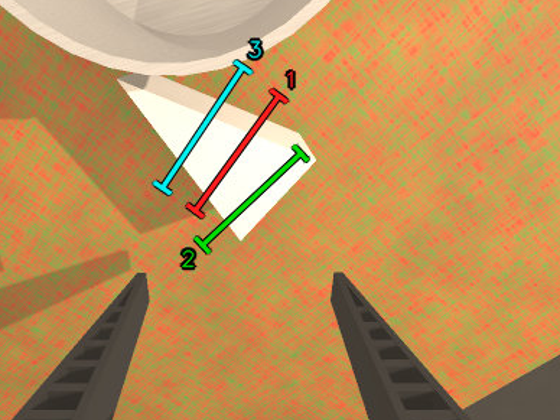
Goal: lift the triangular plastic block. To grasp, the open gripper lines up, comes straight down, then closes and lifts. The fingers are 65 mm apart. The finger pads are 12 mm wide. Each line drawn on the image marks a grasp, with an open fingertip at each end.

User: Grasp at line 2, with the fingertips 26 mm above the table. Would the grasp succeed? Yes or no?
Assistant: No
